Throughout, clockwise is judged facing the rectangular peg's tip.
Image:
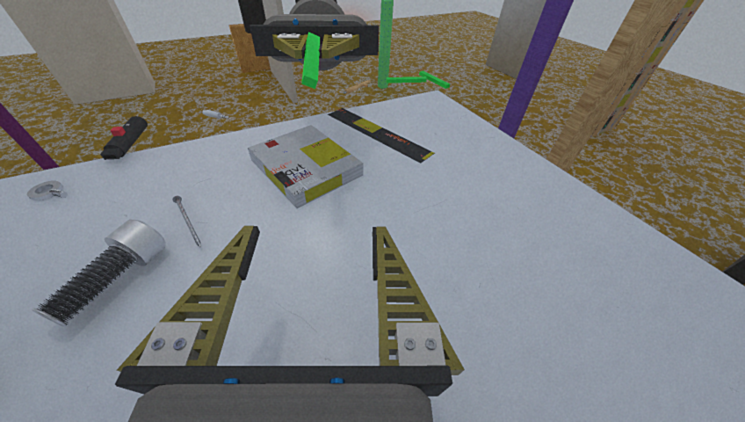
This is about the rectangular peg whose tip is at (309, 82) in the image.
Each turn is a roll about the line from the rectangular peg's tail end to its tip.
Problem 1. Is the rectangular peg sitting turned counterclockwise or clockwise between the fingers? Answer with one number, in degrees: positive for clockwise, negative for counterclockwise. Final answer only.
23

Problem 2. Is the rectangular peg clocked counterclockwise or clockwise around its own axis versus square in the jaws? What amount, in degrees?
23 deg clockwise
